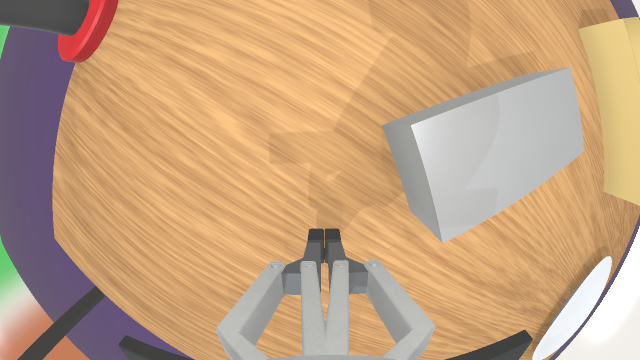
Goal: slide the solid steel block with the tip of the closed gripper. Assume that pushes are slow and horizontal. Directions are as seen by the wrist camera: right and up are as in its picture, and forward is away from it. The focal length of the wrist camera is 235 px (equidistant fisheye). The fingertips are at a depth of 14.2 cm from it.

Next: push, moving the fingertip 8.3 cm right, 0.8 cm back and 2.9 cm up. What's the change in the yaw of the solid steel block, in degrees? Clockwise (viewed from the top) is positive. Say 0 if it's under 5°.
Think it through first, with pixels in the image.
The push goes from (324, 239) to (452, 191).
In the image, it goes mostly right.
The center of mass is at (501, 136). Projected to the push's height, it's at (491, 135).
The push's line passes below the center of mass.
Pushing right, below the center of mass, turns it counterclockwise.
Answer: -16
